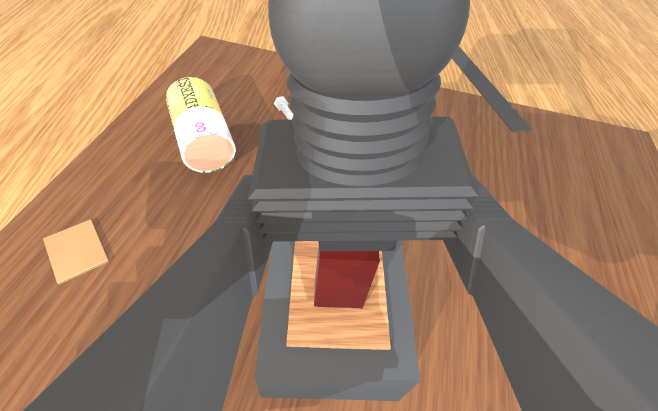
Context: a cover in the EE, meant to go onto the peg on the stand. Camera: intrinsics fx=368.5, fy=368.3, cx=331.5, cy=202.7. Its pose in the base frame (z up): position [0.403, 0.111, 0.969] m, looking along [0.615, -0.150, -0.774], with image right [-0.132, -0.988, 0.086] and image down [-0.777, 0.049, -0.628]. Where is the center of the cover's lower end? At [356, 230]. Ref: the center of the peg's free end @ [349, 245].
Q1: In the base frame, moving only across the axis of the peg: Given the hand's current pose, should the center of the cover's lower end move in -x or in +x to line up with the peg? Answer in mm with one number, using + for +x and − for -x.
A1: -1

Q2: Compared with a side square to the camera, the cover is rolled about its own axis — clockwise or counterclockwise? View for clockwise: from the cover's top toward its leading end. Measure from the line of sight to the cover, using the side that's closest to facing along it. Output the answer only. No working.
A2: Counterclockwise

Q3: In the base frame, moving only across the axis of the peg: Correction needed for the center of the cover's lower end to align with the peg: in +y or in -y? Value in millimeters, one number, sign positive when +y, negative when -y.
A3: 2

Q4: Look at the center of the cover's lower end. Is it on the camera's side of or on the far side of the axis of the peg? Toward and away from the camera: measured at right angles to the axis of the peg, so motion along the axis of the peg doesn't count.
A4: Far side

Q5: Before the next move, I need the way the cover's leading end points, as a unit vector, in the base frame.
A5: [-0.02, -0.11, -0.99]

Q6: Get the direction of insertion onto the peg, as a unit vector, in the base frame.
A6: [0.00, 0.00, -1.00]

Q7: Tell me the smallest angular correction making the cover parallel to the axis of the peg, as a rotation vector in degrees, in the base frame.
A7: [6, -1, 0]

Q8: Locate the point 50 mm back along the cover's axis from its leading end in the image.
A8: [362, 102]

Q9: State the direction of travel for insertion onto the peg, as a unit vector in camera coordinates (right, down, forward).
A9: [-0.09, 0.63, 0.77]

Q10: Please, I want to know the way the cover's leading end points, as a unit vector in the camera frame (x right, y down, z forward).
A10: [0.03, 0.63, 0.77]

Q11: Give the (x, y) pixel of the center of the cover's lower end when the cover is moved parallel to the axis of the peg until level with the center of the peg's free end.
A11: [353, 242]
